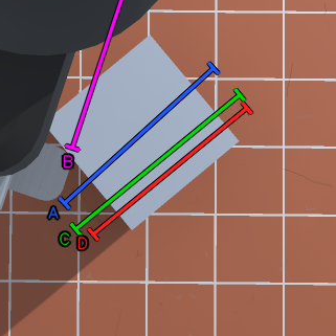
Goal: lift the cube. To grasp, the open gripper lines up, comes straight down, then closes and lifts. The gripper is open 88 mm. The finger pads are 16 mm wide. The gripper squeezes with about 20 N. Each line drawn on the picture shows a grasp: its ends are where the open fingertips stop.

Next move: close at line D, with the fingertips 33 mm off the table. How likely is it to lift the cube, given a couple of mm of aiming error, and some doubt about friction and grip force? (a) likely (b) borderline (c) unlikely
a
